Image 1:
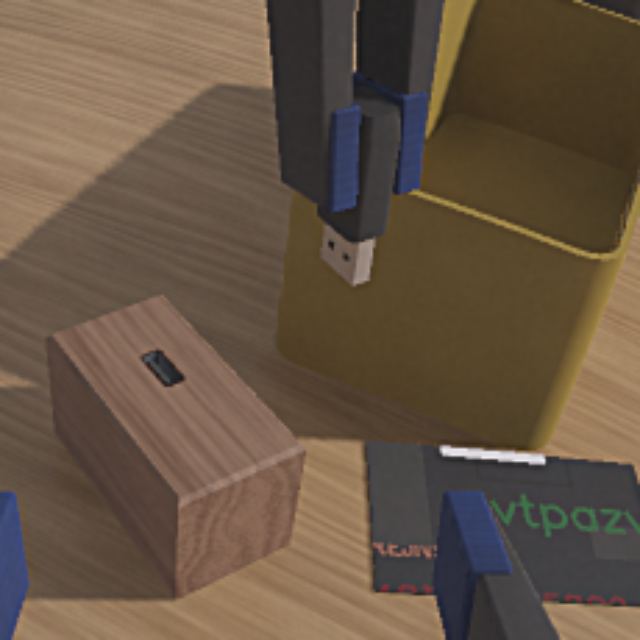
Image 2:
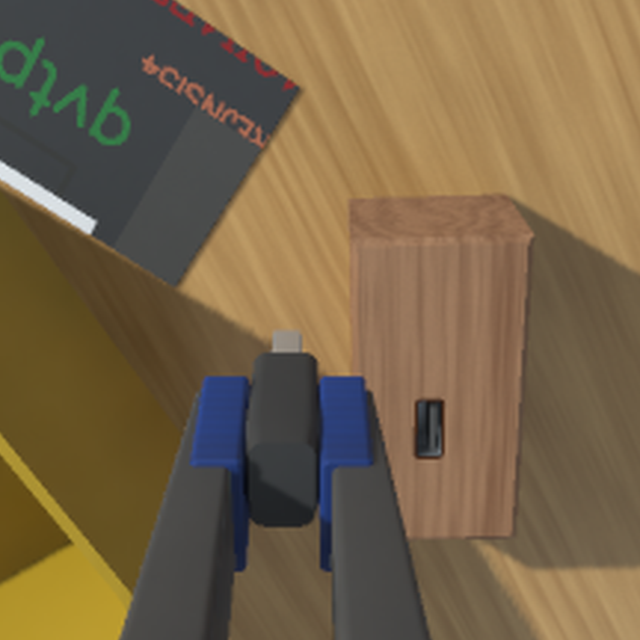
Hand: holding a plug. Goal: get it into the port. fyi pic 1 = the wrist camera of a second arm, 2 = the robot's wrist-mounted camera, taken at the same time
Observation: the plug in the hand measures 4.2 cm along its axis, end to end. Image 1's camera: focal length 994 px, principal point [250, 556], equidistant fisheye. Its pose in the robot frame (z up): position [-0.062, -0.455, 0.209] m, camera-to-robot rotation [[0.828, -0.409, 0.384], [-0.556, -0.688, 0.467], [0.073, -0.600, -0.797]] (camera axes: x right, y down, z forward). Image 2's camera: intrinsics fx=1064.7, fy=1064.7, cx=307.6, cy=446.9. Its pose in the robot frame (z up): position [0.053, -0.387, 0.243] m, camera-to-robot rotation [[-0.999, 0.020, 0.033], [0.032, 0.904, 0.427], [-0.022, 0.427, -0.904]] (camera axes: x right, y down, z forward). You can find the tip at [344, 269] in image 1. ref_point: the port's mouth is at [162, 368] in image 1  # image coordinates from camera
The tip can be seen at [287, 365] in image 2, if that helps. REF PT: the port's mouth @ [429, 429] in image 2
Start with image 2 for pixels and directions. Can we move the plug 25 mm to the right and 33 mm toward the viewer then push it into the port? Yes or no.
No. That move goes the wrong way. Move the plug 25 mm to the right and 33 mm away from the viewer. Then guide it straight in.
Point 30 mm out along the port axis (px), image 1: [164, 273]
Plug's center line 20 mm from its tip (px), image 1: [354, 192]
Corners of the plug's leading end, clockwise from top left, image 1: [320, 257], [336, 252], [368, 281], [352, 286]
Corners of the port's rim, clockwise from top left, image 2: [417, 401], [442, 401], [440, 456], [416, 456]
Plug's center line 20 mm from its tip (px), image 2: [285, 415]
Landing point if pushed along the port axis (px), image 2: [296, 289]
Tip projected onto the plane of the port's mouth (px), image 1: [320, 406]

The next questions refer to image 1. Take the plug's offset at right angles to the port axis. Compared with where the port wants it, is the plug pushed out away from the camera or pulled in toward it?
Pulled in
